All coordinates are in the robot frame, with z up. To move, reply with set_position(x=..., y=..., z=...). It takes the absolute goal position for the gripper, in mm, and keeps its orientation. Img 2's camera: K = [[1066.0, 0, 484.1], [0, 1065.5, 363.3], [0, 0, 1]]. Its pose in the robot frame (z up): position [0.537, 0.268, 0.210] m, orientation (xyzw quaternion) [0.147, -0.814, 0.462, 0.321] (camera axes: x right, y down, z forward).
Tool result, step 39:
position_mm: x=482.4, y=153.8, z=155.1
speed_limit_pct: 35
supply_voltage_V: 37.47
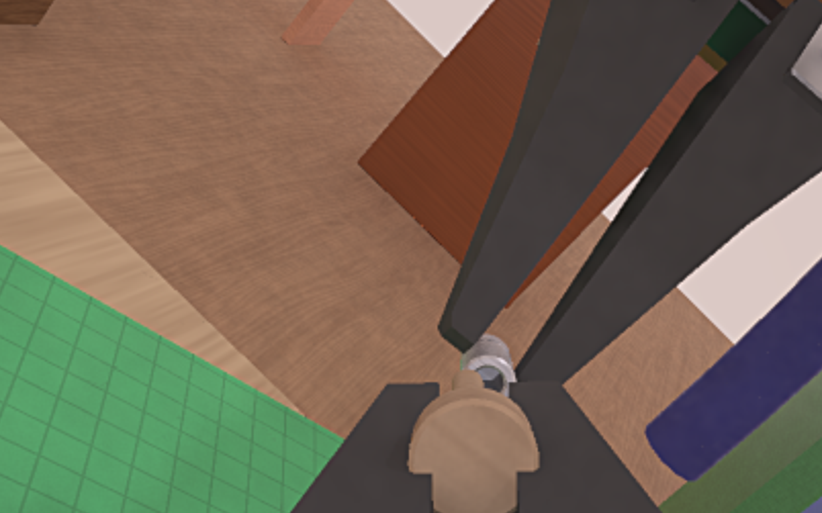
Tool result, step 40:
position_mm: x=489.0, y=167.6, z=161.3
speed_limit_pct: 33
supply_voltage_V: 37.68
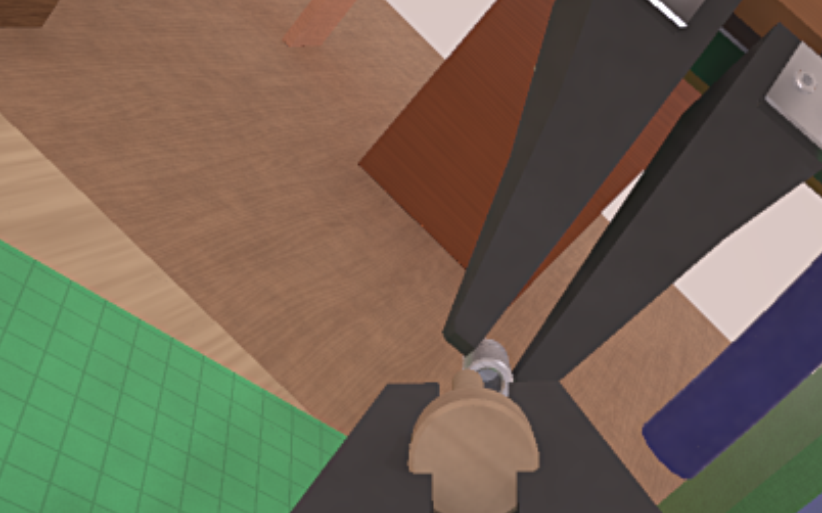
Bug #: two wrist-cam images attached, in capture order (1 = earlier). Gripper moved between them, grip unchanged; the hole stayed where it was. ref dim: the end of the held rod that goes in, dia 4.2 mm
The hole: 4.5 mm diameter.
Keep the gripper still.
set_position(x=489.0, y=167.6, z=161.3)

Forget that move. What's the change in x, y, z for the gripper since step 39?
x=6.6, y=13.8, z=6.2
